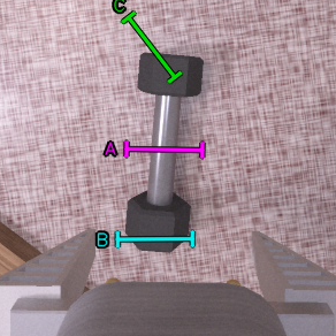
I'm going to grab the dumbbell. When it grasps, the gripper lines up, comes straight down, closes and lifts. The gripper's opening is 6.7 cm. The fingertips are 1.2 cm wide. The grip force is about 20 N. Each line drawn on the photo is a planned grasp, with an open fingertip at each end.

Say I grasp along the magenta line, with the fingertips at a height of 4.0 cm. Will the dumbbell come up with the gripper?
No.
